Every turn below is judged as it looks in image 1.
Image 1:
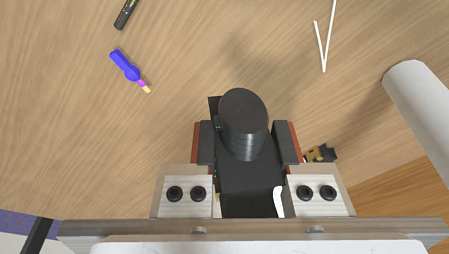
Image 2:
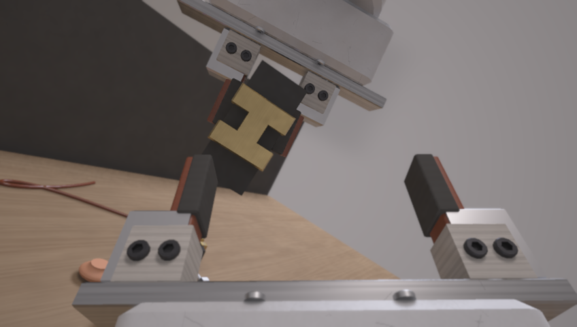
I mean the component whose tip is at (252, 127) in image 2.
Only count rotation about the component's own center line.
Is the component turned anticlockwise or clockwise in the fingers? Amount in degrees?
8° anticlockwise
